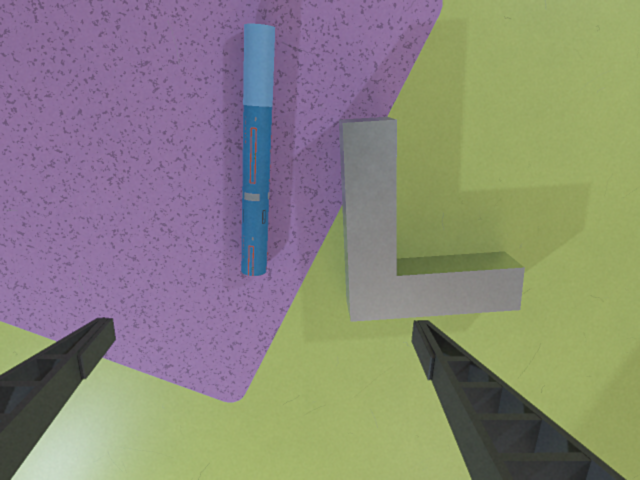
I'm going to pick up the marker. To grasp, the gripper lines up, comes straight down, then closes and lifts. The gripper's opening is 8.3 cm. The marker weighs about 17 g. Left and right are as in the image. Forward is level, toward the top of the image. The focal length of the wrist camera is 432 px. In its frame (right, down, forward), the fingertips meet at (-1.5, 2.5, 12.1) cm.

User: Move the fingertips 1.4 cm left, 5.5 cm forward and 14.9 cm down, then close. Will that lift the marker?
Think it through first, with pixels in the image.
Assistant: Open fingertips: (184, 103) and (332, 107)
Their height above the table: 0.5 cm
Way in: clear.
The fingers overlap it by 1.1 cm from their tips.
Width at the pads: 1.5 cm
Once gripped, the pads press on it head-on.
Weight: about 17 g
Center of mass: (256, 159), 3.0 cm horizontally from the middle of where it's gripped
The pads can hold that.
Answer: Yes

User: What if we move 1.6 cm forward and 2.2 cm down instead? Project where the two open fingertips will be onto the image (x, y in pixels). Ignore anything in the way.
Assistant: (135, 247) and (399, 251)

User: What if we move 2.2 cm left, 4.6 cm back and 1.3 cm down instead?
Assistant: (85, 429) and (330, 428)

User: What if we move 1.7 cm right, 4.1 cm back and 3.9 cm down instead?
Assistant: (216, 366) and (424, 367)
